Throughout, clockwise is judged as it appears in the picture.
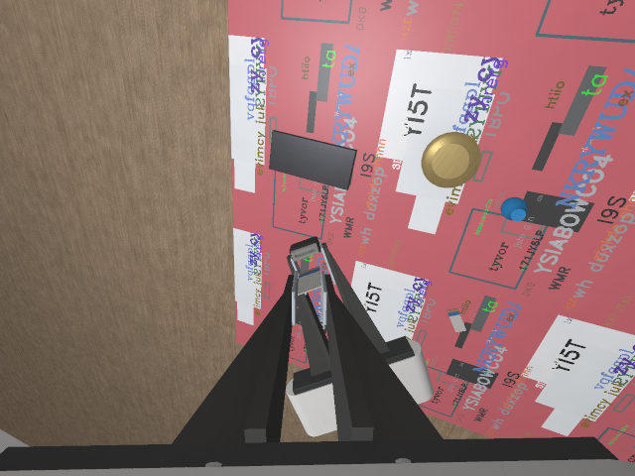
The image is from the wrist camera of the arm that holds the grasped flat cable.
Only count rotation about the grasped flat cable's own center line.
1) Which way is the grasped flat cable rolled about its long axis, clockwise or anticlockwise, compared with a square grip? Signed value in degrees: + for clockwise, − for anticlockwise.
-20
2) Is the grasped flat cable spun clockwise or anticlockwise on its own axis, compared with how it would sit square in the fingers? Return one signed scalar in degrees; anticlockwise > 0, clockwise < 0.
20
